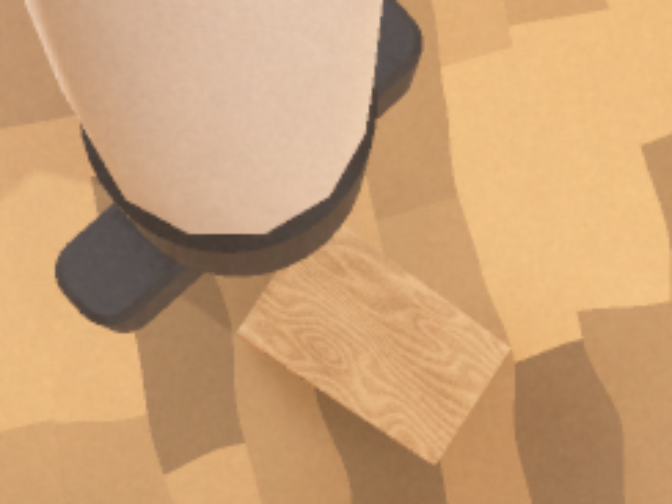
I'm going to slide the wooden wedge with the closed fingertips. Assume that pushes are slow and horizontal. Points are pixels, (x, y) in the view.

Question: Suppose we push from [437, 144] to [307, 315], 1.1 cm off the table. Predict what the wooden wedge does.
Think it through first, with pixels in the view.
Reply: In the view, it goes mostly down.
The center of mass is at [350, 324].
The push's line passes left of the center of mass.
Pushing down, left of the center of mass, turns it counterclockwise.
Answer: It slides, and turns counterclockwise by about 40° (seen from above).
